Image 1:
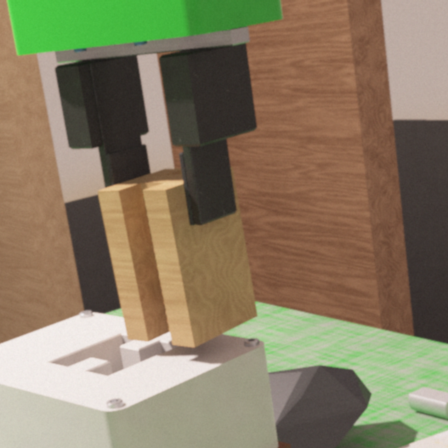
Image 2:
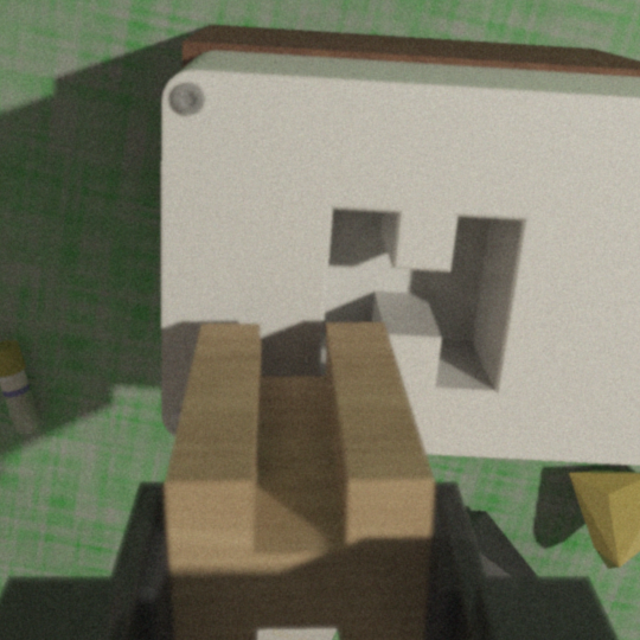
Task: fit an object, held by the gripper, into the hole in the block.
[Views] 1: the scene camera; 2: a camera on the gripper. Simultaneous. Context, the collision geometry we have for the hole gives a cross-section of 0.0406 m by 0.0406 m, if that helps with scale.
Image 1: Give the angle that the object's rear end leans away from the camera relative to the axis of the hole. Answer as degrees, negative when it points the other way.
0

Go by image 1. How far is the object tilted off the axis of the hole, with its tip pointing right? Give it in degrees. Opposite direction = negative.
2

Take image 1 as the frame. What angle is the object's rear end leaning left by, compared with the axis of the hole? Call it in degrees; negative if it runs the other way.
2

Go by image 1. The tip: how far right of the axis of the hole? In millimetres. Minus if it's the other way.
34.1

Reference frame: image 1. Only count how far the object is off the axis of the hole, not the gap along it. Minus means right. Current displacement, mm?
-34.1 mm

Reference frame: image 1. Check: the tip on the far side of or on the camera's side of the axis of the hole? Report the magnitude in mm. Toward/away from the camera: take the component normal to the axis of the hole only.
6.1 mm to the camera's side

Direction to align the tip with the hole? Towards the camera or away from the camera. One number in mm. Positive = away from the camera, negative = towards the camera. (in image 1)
6.1

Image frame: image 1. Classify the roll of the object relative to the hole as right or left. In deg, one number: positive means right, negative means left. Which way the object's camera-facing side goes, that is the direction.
3

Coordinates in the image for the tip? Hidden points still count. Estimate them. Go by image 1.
(192,327)

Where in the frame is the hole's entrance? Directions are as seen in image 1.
(114,353)

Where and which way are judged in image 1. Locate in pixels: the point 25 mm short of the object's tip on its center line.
(182,270)

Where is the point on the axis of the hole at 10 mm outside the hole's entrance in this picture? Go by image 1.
(111,330)

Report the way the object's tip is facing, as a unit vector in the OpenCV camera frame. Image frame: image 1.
[0.17, 0.94, 0.28]

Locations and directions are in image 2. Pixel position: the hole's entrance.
(417,304)

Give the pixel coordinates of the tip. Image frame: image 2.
(293,405)

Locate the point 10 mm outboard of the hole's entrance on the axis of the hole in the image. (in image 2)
(423,321)

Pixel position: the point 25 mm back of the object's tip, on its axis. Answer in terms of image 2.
(295,463)

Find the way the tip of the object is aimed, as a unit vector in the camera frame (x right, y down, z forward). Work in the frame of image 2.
[-0.02, -0.35, 0.94]

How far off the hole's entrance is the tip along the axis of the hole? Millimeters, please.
7.1 mm

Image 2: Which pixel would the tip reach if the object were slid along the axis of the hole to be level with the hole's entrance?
(293,391)

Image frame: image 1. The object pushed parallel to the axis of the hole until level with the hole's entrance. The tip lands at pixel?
(195,344)

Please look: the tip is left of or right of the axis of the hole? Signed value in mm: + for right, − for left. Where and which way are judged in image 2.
-30.3

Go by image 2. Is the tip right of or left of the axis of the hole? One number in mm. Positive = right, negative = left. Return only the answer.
-30.3
